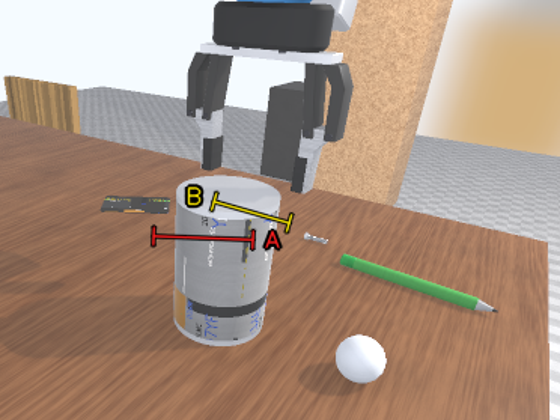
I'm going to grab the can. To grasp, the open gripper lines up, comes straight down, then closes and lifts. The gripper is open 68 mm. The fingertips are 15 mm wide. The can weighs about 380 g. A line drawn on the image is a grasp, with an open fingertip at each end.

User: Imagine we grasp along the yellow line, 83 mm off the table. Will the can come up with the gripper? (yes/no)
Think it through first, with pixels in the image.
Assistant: Open fingertips: (214, 201) and (289, 223)
Way in: clear.
The fingers overlap it by 27 mm from their tips.
They meet a corner or a slope.
That's too steep for friction to hold.
Answer: no
